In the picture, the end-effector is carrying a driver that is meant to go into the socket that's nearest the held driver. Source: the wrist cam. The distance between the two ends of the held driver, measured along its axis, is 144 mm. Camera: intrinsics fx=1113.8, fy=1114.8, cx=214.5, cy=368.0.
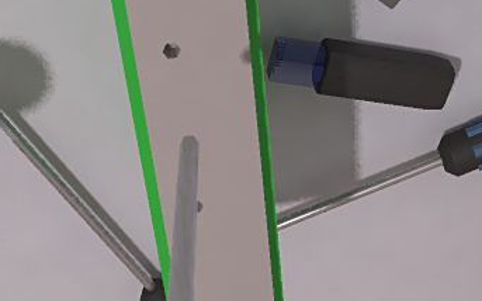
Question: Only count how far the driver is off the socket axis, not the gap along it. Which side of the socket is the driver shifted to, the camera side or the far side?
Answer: The camera side, 1.1 mm.
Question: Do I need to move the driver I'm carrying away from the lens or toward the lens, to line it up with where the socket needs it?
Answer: I need to move it away from the lens.
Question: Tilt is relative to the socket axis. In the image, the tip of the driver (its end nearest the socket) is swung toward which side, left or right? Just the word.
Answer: right
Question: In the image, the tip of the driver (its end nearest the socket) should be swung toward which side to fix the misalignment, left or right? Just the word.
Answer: left
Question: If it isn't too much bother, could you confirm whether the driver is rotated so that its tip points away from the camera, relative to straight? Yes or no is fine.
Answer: Yes
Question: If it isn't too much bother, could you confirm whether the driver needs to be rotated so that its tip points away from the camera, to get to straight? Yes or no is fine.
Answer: No
